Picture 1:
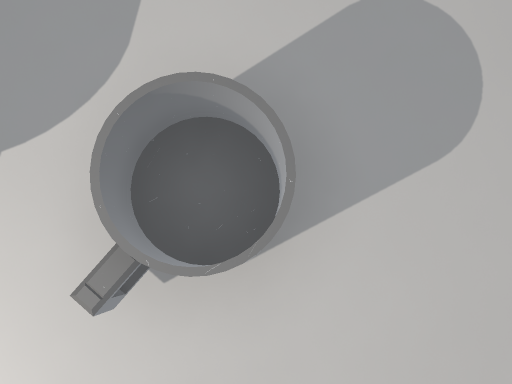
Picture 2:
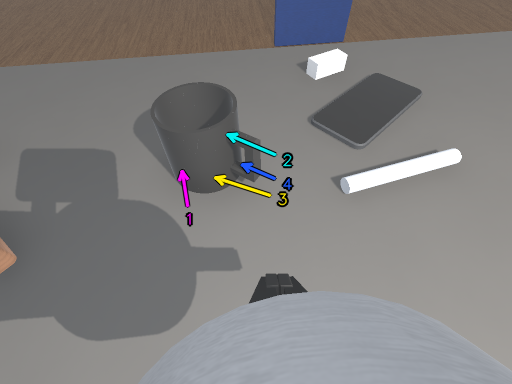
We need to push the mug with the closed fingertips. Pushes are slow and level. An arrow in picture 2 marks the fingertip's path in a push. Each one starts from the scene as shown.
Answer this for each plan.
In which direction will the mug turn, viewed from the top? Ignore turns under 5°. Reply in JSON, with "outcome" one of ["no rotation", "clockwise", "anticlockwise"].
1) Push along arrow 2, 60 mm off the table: {"outcome": "no rotation"}
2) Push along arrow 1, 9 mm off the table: {"outcome": "clockwise"}
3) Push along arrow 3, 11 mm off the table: {"outcome": "clockwise"}
